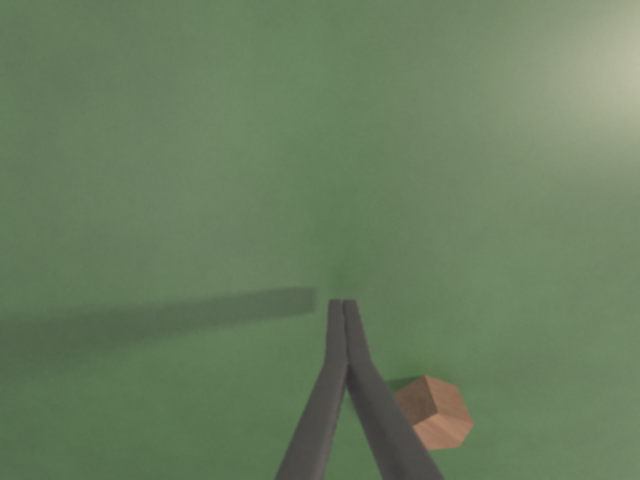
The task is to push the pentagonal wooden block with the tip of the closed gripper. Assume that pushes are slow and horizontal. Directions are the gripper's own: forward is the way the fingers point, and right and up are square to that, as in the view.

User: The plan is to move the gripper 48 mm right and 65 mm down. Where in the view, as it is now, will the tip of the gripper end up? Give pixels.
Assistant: (426, 409)

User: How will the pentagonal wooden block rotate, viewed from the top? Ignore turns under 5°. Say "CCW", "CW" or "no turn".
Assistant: no turn

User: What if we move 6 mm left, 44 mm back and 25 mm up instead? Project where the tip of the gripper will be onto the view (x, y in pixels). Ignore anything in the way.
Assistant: (332, 361)

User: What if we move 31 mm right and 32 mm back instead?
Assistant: (444, 384)

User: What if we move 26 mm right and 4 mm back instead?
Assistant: (406, 321)
